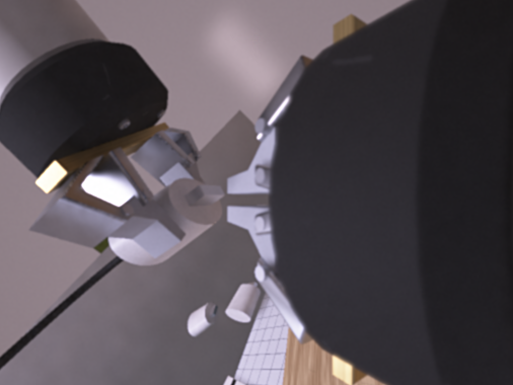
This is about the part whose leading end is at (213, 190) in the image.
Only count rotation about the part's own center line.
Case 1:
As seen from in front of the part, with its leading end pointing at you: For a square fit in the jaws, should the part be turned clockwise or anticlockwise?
anticlockwise

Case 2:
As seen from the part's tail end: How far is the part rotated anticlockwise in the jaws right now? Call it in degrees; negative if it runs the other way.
27.7

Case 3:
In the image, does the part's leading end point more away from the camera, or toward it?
toward

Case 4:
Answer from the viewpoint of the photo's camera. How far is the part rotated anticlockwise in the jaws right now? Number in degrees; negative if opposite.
-27.7

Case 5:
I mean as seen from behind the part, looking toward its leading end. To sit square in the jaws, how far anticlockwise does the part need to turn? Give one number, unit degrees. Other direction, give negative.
-27.7
